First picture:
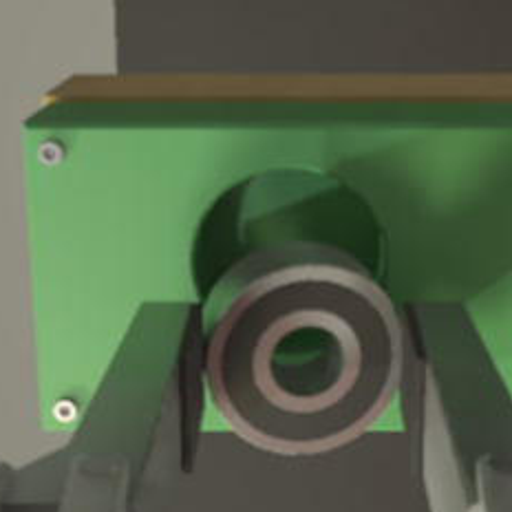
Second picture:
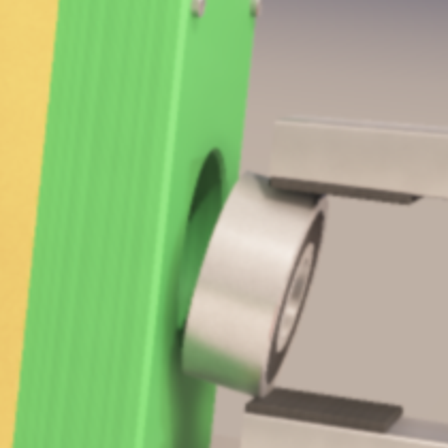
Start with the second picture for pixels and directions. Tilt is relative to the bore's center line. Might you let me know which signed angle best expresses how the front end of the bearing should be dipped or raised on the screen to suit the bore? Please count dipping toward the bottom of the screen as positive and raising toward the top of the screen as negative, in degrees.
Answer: +10°
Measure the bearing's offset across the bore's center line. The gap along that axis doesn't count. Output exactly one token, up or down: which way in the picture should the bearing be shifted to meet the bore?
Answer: up
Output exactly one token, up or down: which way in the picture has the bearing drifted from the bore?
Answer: down
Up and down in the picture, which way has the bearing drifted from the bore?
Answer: Down
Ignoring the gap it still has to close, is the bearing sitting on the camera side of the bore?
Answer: Yes
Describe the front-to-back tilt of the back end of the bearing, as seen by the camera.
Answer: Leaning away from the camera
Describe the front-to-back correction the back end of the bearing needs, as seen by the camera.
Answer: Leaning toward the camera
